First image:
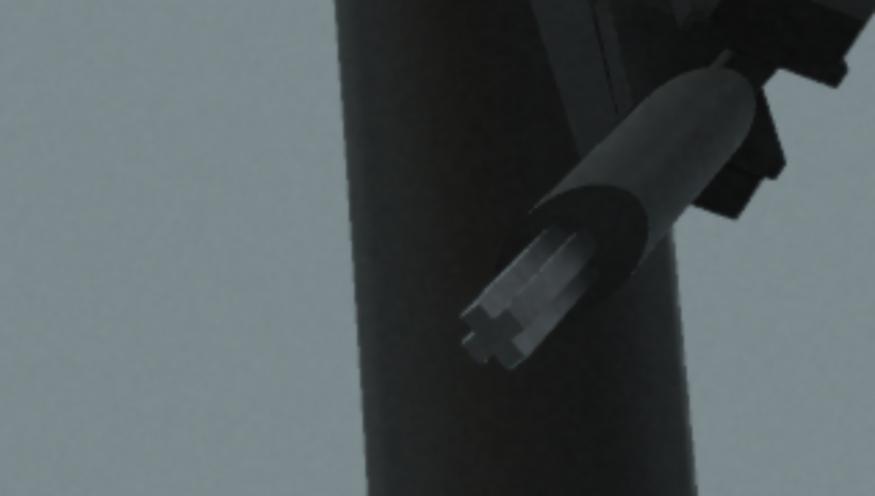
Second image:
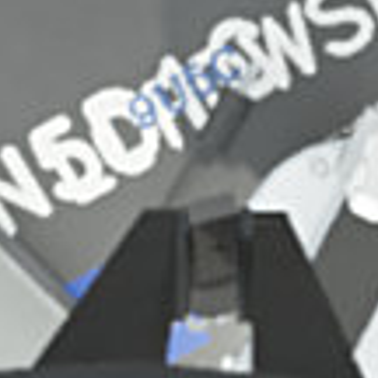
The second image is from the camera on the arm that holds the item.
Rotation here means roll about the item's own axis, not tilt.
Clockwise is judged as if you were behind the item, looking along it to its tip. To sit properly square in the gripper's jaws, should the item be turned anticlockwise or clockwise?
Clockwise

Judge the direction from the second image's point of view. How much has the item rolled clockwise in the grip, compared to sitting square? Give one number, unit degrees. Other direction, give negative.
-17

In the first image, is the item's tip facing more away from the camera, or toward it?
Toward
